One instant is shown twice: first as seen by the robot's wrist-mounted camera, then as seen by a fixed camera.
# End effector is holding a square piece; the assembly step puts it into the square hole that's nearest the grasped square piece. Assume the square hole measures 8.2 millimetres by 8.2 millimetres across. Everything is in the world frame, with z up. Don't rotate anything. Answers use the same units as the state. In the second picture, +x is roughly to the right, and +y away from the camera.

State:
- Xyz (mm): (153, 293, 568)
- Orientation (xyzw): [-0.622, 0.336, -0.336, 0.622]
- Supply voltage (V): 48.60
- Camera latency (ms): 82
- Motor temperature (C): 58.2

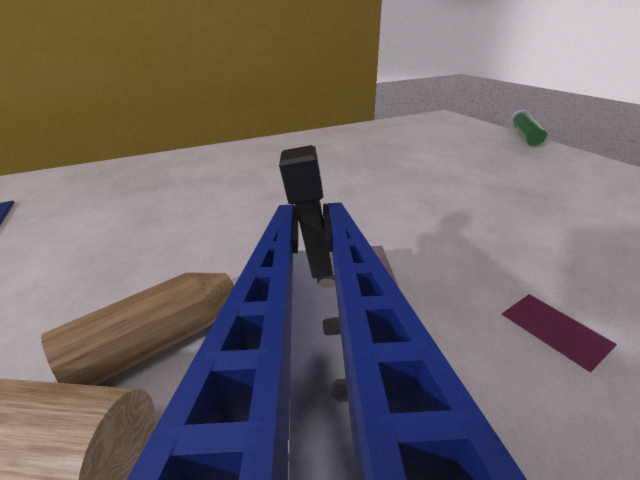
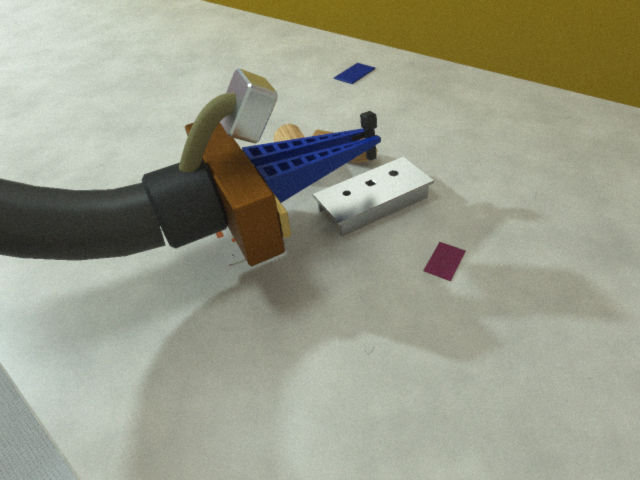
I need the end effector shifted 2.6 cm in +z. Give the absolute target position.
(153, 293, 594)
